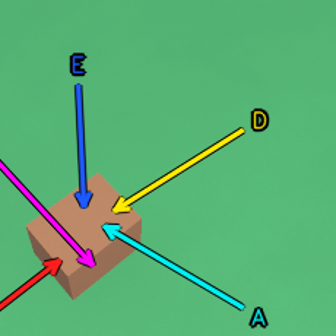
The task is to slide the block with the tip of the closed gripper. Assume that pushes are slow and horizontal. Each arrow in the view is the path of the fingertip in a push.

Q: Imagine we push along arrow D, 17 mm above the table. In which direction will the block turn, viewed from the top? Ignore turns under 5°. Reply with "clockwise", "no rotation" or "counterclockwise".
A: no rotation
